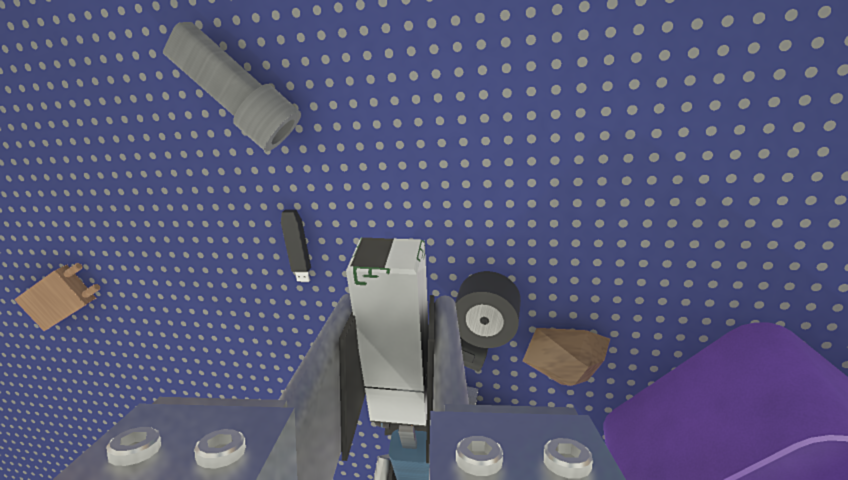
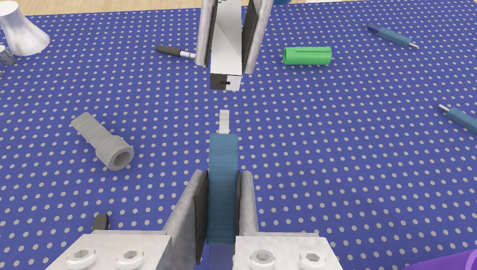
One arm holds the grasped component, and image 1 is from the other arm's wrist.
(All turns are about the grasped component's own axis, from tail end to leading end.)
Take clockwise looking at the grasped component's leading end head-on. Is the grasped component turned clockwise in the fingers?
No
